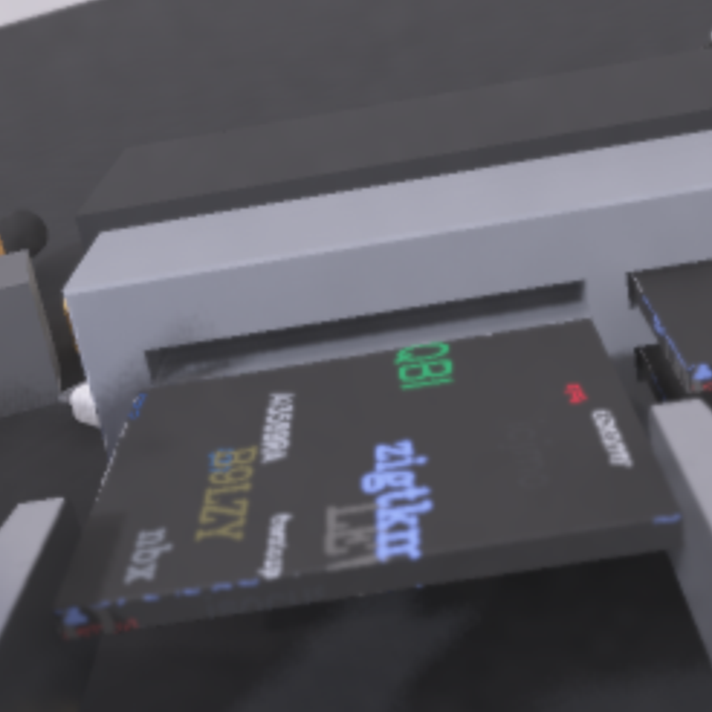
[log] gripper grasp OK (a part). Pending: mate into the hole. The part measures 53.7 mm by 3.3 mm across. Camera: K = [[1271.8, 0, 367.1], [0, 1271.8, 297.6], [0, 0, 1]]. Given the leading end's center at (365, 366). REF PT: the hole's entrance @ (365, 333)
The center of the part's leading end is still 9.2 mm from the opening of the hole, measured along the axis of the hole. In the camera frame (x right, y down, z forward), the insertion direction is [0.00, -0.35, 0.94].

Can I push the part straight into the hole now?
Yes. It's lined up and straight, so guide it straight in.
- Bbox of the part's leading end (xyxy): [139, 316, 594, 414]
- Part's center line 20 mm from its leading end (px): (365, 443)
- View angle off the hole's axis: 22 degrees
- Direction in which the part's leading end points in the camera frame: [0.00, -0.35, 0.94]
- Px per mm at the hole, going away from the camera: 7.5
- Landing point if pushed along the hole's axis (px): (365, 337)
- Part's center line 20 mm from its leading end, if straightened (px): (365, 443)
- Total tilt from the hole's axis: 0 degrees
